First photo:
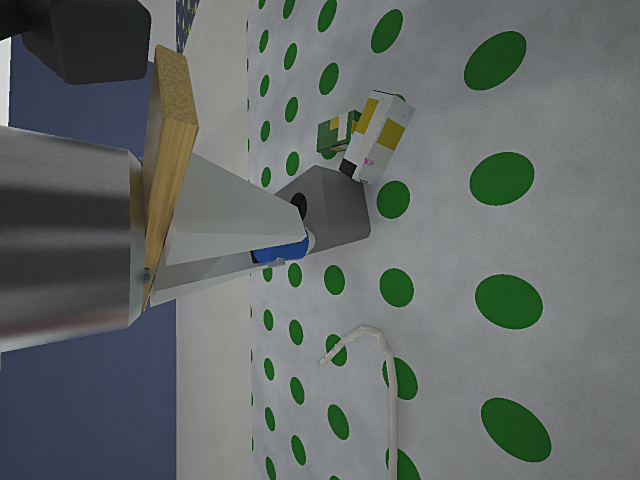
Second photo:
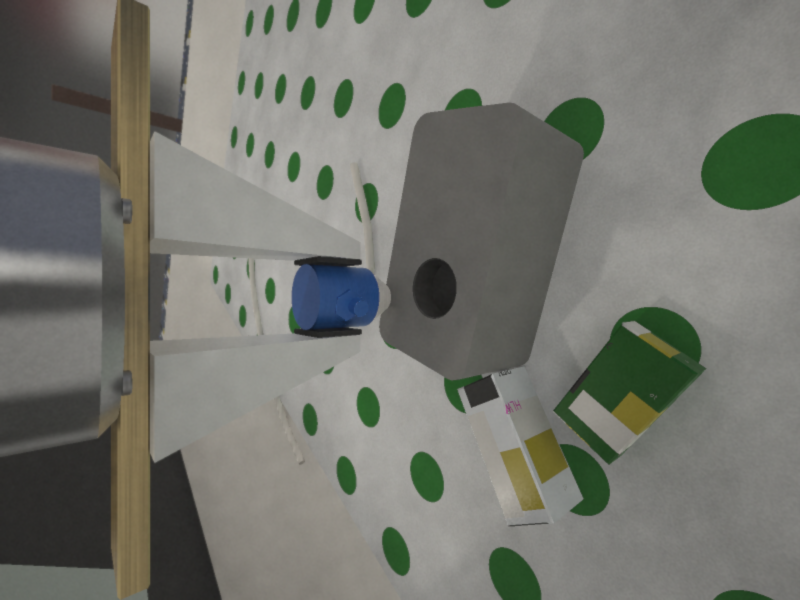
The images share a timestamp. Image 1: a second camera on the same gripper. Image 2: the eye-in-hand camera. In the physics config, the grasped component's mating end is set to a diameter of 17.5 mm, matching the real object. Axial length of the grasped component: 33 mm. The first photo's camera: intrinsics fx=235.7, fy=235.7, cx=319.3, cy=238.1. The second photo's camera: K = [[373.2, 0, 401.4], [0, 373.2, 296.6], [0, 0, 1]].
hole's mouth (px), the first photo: (297, 208)
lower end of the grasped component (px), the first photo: (309, 240)
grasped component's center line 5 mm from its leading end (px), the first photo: (303, 240)
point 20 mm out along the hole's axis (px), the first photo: (270, 205)
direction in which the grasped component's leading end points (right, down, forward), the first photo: [0.75, -0.02, 0.66]
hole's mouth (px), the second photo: (433, 288)
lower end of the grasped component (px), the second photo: (382, 297)
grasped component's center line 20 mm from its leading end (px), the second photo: (337, 297)
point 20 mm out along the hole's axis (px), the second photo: (387, 287)
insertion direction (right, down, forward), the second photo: [0.75, 0.00, 0.66]
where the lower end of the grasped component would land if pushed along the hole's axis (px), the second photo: (385, 297)
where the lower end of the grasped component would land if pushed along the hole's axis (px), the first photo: (311, 240)

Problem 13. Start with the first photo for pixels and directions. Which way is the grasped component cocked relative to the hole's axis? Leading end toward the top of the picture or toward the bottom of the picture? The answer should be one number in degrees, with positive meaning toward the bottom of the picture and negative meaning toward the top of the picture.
-1.4

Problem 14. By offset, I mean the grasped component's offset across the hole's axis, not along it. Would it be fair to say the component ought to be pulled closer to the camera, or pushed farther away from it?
pushed

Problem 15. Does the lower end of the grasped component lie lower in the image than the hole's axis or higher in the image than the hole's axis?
lower
